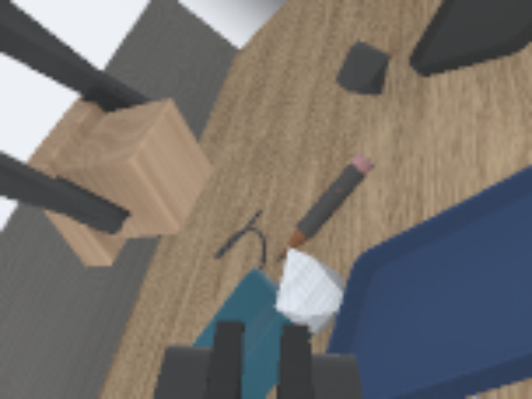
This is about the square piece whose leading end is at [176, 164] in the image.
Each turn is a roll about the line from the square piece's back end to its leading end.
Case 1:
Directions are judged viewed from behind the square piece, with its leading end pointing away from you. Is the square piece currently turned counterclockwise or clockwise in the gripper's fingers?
Counterclockwise

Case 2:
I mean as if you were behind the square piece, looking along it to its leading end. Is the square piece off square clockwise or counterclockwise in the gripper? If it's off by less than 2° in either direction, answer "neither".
Counterclockwise

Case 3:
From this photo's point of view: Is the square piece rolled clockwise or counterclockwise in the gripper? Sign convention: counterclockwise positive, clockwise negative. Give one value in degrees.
-16
